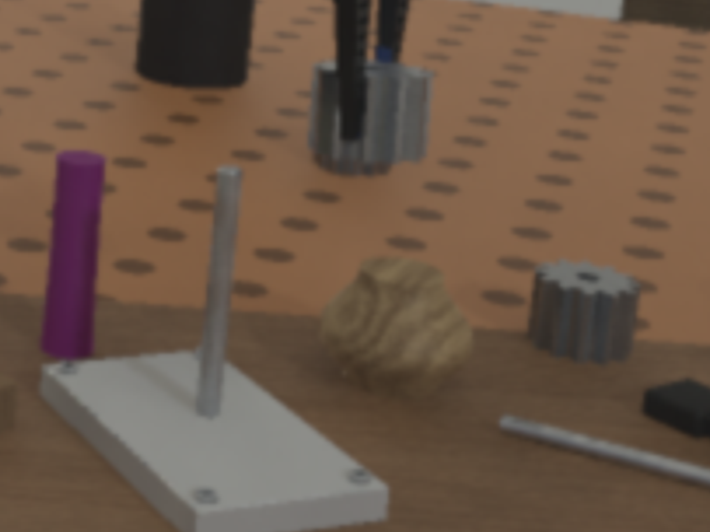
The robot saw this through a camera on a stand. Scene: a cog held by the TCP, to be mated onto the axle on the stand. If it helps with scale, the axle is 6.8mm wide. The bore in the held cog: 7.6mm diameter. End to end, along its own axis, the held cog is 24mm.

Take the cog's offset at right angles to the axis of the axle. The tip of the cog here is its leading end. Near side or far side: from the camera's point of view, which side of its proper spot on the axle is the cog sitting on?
Far side
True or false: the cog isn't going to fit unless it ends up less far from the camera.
True
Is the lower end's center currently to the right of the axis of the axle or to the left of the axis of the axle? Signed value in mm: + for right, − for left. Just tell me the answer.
35.9
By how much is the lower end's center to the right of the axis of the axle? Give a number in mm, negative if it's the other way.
35.9
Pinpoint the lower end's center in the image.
(366, 152)
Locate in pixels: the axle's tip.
(230, 168)
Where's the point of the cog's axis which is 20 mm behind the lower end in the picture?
(371, 81)
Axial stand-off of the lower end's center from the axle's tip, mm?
1.6 mm
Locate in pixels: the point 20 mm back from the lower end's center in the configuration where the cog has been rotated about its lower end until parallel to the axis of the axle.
(374, 82)
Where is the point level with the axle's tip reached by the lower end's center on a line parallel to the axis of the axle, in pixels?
(365, 157)
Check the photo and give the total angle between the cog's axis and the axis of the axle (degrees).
5°
